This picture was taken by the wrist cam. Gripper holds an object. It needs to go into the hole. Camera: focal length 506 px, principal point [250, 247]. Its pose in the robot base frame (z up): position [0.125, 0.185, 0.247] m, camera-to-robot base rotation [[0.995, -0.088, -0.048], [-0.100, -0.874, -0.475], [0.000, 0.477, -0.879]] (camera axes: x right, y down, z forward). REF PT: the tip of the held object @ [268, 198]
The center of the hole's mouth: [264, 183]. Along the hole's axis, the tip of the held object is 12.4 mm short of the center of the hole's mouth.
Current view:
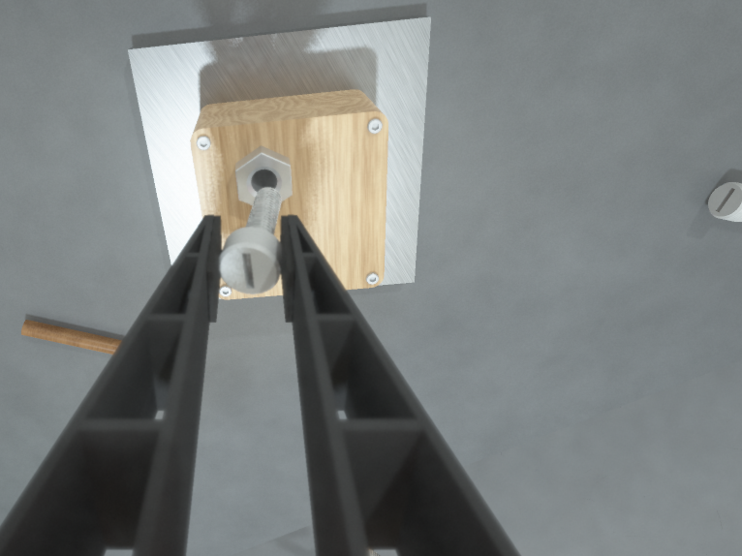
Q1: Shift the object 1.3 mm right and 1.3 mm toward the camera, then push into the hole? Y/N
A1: No. That move goes the wrong way. Tilt the object's tail end 10° right and 5° toward the camera, pivoting on its leading end. Move the object 1.3 mm left and 1.3 mm toward the camera. Then guide it straight in.

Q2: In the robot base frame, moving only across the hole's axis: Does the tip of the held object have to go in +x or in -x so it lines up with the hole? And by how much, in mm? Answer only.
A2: 1.3 mm -x

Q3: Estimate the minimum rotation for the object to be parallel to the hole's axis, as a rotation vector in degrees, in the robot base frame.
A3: [-5, 10, 0]

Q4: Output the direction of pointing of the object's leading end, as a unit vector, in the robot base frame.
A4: [0.17, 0.08, -0.98]

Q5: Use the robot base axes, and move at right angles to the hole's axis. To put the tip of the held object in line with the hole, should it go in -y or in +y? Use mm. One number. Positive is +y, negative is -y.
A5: 1.3

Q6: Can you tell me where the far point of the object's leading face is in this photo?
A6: [269, 209]

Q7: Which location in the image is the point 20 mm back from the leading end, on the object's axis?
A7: [260, 226]

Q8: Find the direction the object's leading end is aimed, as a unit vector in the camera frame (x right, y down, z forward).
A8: [0.16, -0.55, 0.82]

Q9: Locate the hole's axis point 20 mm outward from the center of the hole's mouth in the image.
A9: [265, 203]

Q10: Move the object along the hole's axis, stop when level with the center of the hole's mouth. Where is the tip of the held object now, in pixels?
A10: [267, 186]

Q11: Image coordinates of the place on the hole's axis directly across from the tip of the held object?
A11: [265, 195]
